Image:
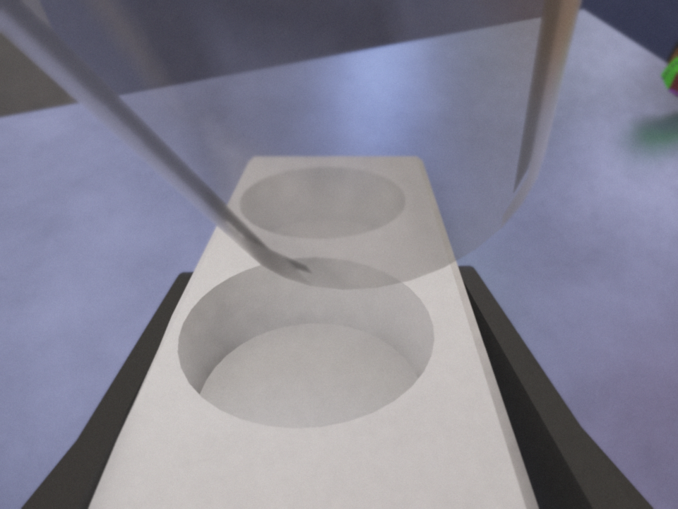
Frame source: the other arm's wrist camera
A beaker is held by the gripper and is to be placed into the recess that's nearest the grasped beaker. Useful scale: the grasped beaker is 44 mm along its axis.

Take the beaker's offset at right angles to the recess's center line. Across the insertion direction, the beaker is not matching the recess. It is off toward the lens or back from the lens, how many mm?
Toward the lens, 7.8 mm.
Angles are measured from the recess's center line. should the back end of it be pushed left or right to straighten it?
right
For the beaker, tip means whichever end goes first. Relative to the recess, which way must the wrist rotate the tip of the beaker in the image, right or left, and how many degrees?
Left, 16 degrees
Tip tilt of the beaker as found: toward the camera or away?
As found, the tip is tilted 28° away from the camera.
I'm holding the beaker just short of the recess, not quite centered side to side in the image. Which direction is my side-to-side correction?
Leftward.
